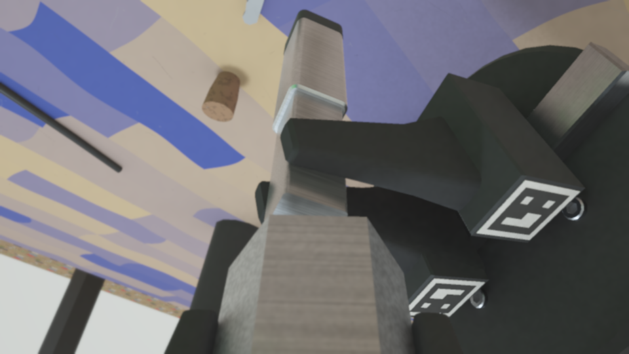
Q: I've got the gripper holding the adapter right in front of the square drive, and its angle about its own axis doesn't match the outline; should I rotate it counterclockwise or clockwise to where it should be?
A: Rotate it 22° clockwise.
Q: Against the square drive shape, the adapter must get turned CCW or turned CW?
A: CW
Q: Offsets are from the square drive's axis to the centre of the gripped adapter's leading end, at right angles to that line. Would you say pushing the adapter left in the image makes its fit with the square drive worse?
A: No
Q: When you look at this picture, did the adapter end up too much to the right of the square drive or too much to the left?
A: right
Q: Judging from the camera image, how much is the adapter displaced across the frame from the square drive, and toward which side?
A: 2.5 mm toward the right
